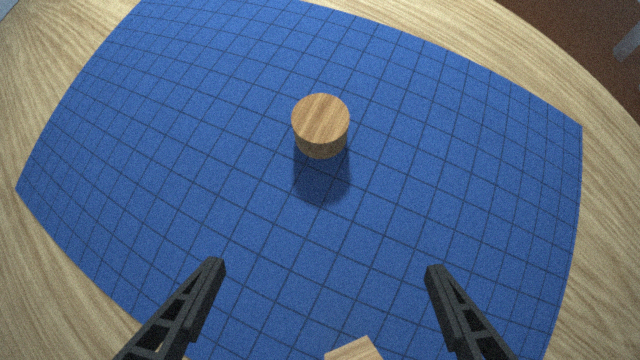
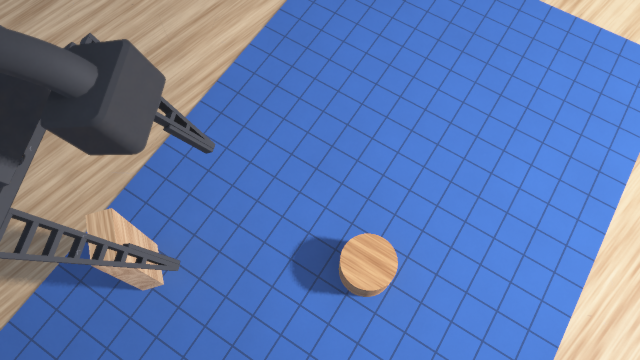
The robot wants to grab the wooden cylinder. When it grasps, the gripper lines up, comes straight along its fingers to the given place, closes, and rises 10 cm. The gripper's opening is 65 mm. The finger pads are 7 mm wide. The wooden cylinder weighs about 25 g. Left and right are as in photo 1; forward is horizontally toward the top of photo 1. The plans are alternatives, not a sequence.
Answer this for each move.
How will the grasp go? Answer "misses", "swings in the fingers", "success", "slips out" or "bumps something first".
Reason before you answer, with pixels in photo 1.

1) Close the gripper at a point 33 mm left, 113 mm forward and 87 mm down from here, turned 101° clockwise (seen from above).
Open fingertips: [264, 148] and [290, 74]
Their height above the table: 33 mm
Way in: clear.
Between the pads: nothing. They close 12 mm short of it.
Answer: misses

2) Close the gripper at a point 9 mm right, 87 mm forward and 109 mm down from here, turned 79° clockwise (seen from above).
Open fingertips: [329, 115] and [344, 193]
Their height above the table: 10 mm
Way in: a finger hits the wooden cylinder at [303, 103].
Answer: bumps something first
